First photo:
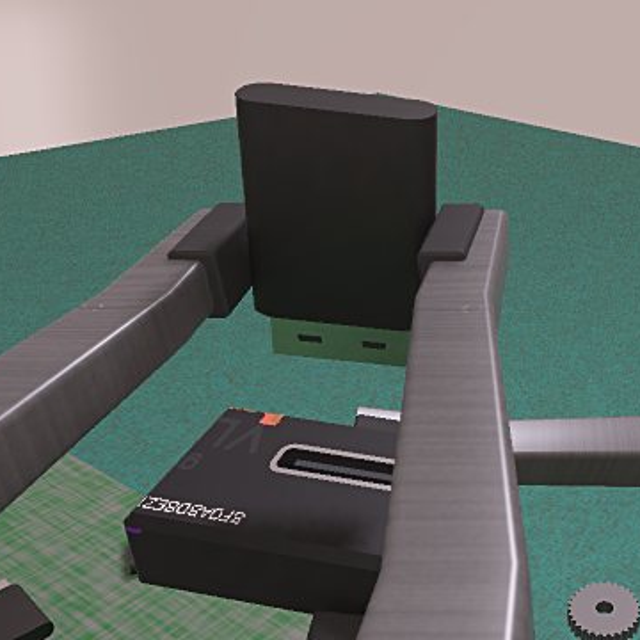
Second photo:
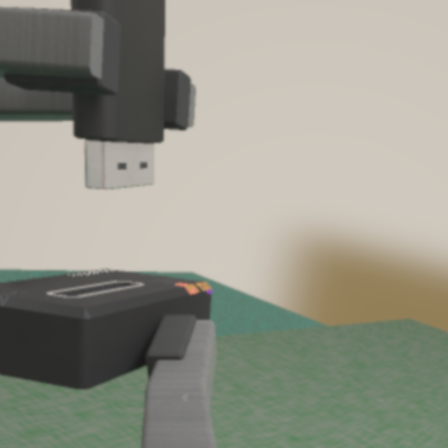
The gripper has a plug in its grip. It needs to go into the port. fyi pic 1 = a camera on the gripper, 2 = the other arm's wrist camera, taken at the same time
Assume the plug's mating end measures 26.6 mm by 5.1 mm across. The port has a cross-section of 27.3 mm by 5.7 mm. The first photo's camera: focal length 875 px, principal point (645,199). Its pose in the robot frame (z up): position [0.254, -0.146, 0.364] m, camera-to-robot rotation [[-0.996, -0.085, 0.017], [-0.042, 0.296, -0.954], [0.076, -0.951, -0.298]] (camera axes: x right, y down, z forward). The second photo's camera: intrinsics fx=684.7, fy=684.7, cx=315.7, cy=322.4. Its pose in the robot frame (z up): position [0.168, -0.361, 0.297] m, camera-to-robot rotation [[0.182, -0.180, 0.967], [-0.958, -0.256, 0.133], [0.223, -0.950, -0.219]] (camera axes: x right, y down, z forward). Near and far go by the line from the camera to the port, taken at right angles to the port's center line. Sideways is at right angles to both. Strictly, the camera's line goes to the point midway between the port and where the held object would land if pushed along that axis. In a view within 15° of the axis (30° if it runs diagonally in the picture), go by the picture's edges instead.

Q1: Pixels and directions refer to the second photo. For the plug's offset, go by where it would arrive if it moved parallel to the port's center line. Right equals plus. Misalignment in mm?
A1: 4.2 mm
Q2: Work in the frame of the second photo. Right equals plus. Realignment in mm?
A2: -4.2 mm
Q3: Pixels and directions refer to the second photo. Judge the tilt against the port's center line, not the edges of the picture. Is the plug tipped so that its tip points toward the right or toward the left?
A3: Its tip points toward the right.
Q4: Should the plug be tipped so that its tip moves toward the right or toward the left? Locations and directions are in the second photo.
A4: Its tip should move toward the left.
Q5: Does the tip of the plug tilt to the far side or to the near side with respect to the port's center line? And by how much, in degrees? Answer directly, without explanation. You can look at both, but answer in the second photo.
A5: far side, 3°
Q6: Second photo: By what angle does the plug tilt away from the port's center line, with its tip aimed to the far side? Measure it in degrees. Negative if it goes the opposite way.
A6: 3
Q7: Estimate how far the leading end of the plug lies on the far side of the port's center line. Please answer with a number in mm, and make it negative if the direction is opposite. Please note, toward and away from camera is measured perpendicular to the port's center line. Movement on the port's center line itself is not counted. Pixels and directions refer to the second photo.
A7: -2.8
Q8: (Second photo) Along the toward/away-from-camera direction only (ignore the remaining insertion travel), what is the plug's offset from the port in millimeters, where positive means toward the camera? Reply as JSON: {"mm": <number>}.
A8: {"mm": 2.8}
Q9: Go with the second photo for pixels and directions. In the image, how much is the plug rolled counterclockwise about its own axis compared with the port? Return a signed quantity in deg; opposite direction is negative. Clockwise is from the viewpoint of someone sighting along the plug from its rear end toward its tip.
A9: 9
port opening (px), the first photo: (346,467)
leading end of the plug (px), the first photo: (346,353)
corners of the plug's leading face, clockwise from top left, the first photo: (281,338), (420,353), (414,369), (270,354)
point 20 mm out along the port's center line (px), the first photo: (335,384)
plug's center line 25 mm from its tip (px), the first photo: (342,238)
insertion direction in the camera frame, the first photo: [-0.05, 0.90, 0.43]
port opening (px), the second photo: (99,288)
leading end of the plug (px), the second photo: (122,186)
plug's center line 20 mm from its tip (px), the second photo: (122,90)
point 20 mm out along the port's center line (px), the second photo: (101,199)
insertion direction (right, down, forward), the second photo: [-0.09, 0.98, 0.18]
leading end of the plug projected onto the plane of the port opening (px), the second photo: (118,291)
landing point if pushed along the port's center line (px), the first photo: (357,450)
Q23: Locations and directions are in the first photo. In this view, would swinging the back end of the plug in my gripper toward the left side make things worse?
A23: No
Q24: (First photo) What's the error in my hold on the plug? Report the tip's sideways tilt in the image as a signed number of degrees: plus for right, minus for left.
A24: -3°
